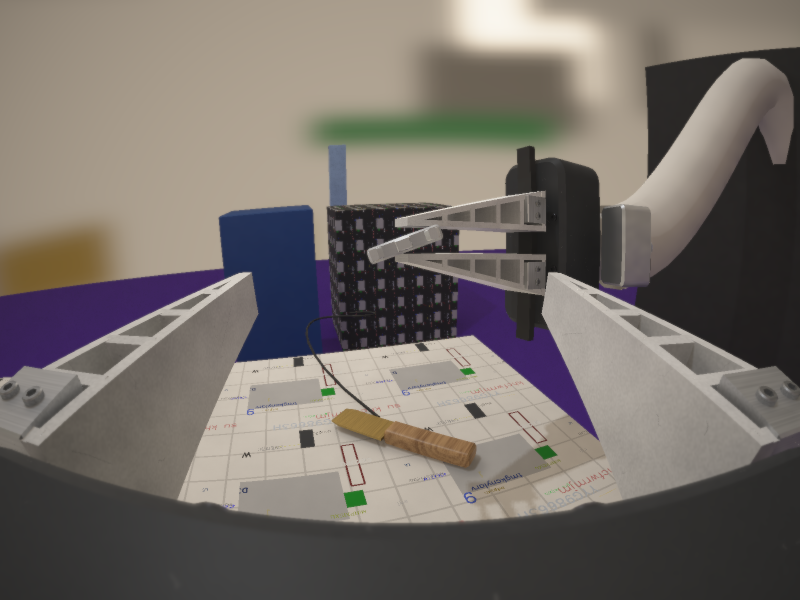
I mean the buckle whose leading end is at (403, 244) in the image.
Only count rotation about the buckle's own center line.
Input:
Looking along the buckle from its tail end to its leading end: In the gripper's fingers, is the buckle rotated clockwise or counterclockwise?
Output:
clockwise
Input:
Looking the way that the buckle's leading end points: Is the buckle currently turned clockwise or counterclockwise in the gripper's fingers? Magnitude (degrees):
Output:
20° clockwise
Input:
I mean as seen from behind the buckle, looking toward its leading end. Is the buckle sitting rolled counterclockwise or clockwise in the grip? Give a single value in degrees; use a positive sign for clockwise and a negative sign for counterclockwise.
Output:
20
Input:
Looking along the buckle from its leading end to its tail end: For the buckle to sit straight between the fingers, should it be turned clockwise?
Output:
yes
